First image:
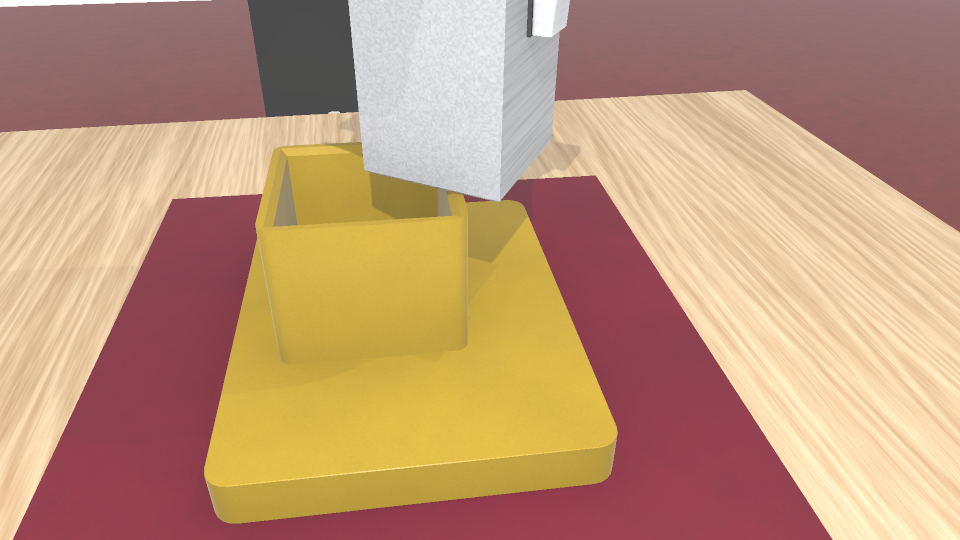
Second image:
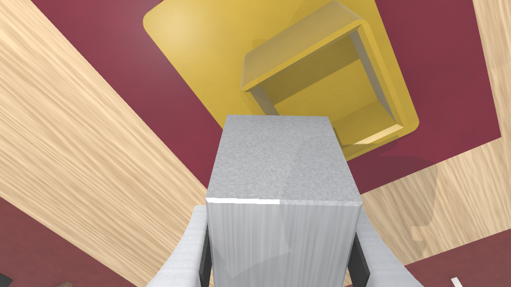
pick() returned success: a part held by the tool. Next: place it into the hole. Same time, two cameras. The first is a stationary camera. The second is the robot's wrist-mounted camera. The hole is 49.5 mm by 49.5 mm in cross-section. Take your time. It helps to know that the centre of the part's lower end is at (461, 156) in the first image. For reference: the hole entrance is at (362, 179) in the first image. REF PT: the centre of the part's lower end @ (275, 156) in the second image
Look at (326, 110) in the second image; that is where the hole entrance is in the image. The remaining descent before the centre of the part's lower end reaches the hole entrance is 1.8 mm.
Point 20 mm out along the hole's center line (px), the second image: (336, 133)
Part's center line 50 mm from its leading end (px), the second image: (279, 235)
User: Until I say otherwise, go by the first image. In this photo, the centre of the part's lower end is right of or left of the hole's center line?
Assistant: Right
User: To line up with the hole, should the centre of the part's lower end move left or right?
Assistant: Left
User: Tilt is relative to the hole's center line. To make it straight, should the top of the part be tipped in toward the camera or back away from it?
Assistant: It should be tipped 3.2 degrees back away from the camera.
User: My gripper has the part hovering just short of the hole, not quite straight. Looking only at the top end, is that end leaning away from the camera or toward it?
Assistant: Toward the camera.
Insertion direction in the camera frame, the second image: [0.00, -0.55, 0.84]
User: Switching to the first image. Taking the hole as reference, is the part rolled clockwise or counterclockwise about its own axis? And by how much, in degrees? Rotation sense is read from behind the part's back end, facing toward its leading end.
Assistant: Clockwise, 32.1°
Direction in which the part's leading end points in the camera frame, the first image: [-0.01, 0.81, 0.59]
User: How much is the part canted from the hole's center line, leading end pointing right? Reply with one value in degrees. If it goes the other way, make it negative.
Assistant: 0.2
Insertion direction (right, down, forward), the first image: [-0.01, 0.84, 0.54]
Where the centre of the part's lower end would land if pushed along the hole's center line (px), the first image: (461, 161)
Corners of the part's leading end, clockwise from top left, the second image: (229, 115), (325, 117), (315, 192), (232, 190)
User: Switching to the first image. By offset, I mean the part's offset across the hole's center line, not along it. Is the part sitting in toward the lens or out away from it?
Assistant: out
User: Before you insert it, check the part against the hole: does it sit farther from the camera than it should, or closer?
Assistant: Farther
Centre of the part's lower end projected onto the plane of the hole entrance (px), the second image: (275, 154)
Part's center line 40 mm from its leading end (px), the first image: (461, 30)
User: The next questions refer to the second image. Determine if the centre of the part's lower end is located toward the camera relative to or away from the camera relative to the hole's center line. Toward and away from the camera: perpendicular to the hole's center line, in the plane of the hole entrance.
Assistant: Away
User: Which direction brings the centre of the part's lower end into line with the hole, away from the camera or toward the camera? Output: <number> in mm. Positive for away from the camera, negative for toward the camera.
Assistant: -18
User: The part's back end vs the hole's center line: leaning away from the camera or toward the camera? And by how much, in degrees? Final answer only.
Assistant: Toward, 3.2°
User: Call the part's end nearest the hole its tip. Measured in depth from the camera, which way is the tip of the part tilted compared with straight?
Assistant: Away from the camera
